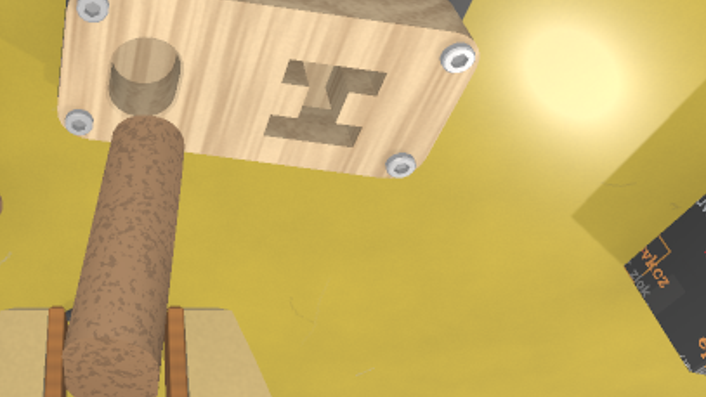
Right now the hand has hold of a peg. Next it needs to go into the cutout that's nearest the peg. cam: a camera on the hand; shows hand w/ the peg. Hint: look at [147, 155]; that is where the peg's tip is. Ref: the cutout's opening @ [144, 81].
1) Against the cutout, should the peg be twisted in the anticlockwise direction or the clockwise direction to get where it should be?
clockwise

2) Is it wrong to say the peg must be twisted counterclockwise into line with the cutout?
Yes

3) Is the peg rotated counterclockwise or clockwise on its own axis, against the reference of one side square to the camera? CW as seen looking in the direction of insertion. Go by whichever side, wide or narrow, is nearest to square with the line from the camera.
Counterclockwise

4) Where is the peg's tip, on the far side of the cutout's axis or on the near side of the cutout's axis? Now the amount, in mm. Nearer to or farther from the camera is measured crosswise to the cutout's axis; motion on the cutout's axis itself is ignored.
0.6 mm to the near side

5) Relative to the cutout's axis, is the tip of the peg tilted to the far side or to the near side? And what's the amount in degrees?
1° to the near side

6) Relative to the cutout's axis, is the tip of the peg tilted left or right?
Right

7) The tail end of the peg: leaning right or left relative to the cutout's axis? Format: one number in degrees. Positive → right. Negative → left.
-5

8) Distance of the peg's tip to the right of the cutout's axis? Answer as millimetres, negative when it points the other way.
1.3

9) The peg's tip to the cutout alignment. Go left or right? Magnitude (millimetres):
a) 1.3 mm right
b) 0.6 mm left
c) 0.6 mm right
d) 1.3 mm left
d

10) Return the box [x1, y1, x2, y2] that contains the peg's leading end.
[111, 115, 184, 191]

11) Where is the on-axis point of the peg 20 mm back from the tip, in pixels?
[134, 230]

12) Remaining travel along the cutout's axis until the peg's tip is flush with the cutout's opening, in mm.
26.3 mm

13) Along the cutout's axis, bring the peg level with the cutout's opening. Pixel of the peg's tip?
[149, 78]

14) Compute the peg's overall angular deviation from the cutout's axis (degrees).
5
